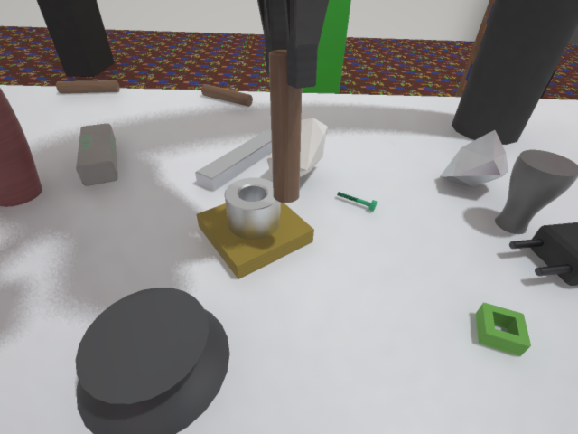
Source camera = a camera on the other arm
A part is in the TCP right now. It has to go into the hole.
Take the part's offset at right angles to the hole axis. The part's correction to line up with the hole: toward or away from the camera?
Away

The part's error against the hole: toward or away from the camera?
Toward

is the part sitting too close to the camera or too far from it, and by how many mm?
too close to the camera, 18.2 mm

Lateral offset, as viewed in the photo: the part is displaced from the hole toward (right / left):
Right

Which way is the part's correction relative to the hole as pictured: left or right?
Left

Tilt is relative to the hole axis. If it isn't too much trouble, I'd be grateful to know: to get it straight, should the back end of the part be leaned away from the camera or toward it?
Toward

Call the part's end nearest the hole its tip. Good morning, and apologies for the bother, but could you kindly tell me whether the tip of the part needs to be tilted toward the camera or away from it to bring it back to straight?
Away
